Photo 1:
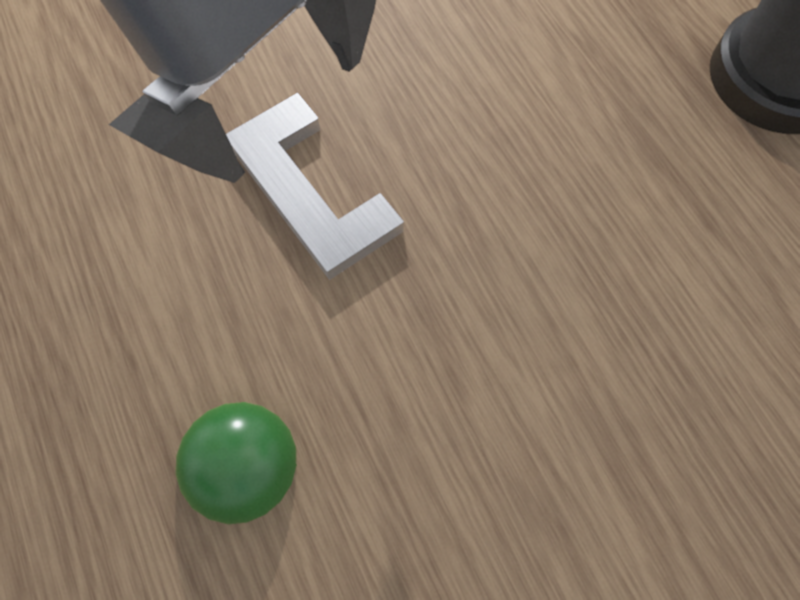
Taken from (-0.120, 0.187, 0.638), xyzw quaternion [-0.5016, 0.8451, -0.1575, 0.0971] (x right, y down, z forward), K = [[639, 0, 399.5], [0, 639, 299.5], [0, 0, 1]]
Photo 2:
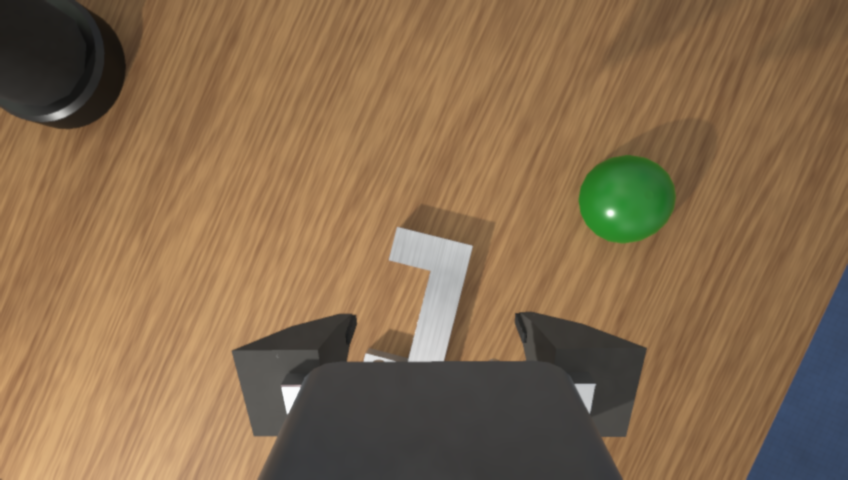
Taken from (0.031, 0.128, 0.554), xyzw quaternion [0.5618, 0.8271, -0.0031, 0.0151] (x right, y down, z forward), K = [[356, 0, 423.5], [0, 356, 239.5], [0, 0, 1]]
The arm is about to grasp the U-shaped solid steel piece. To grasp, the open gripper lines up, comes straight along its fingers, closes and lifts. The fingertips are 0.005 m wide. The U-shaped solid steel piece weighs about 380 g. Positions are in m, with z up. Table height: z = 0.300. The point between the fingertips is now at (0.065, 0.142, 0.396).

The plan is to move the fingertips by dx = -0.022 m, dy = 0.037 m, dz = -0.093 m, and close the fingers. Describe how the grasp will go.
A finger hits the U-shaped solid steel piece on the way in.

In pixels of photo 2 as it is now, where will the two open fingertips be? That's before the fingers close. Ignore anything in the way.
(446, 278) and (546, 277)

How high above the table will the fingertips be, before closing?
0.004 m
